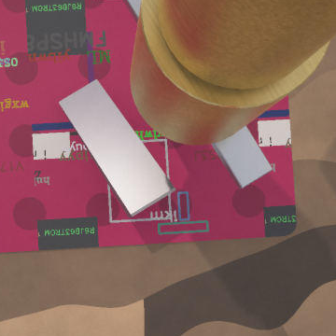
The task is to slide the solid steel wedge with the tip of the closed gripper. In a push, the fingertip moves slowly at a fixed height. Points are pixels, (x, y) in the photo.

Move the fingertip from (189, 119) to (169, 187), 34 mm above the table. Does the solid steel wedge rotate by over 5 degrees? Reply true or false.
true
